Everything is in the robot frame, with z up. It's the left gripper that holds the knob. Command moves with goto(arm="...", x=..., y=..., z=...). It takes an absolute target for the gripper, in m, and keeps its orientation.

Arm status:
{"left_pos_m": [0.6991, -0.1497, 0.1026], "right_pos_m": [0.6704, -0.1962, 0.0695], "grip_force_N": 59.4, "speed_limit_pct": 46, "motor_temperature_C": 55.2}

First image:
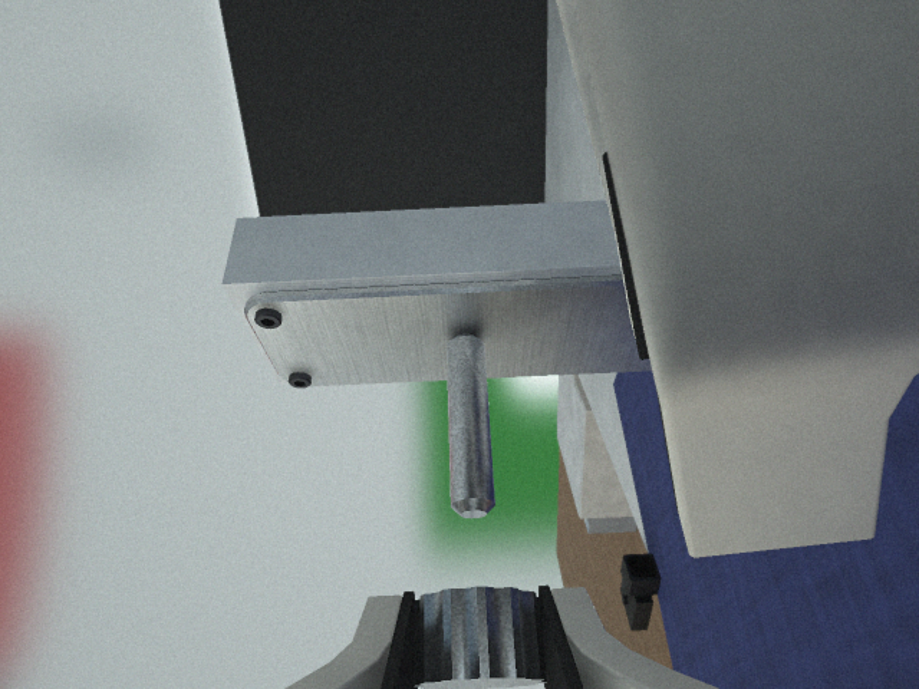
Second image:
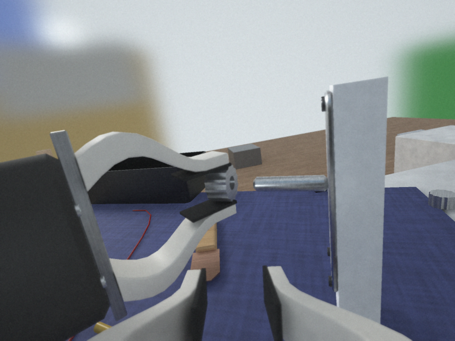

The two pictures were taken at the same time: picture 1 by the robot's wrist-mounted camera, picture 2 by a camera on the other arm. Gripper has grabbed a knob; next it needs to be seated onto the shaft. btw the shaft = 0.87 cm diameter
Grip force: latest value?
59.4 N

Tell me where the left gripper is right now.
[0.6991, -0.1497, 0.1026]
